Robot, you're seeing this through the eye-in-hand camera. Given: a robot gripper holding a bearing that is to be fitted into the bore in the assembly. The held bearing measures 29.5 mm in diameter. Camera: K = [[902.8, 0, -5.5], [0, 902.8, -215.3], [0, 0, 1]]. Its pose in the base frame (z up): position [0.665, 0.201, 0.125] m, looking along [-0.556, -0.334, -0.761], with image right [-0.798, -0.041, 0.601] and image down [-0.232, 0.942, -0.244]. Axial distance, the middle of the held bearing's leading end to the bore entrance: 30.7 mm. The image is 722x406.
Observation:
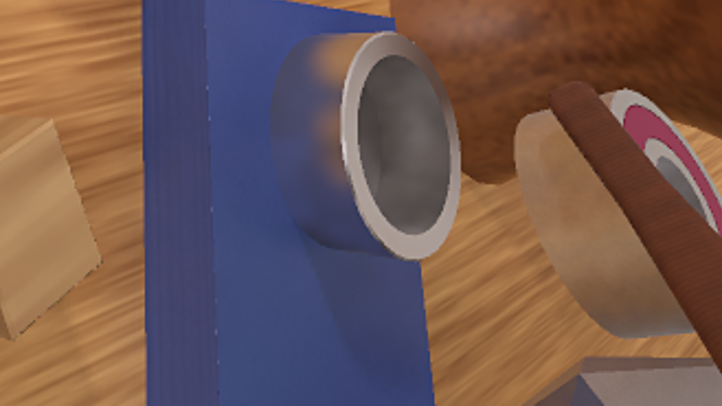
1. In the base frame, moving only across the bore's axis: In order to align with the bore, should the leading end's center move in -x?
Yes
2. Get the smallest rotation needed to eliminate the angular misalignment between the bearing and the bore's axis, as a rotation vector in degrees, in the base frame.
[-16, 0, 0]
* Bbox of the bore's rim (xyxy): [357, 55, 450, 234]
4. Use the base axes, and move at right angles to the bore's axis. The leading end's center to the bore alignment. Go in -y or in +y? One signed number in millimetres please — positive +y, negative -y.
-8.8
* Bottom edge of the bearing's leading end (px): (629, 339)
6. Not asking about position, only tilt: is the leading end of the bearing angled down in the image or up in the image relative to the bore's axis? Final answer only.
Down
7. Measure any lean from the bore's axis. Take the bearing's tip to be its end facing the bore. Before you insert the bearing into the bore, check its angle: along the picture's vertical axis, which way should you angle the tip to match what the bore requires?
Up
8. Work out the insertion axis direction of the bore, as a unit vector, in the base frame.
[0.00, 0.00, -1.00]
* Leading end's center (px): (580, 219)
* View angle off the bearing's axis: 67°
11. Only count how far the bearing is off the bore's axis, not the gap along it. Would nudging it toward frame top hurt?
No
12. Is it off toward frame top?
No
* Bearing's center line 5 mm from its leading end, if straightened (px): (619, 223)
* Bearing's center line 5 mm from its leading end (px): (616, 212)
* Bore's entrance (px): (406, 142)
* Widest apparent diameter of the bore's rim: 181 px
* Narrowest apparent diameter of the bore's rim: 90 px
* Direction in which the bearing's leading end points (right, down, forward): [-0.59, 0.50, 0.64]
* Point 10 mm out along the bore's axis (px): (461, 145)
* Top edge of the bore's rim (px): (399, 55)
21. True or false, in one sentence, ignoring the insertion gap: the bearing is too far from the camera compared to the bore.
False, it is not too far from the camera.
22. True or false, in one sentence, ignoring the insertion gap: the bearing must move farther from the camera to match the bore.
True, it must move farther from the camera.
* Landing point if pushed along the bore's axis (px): (382, 197)
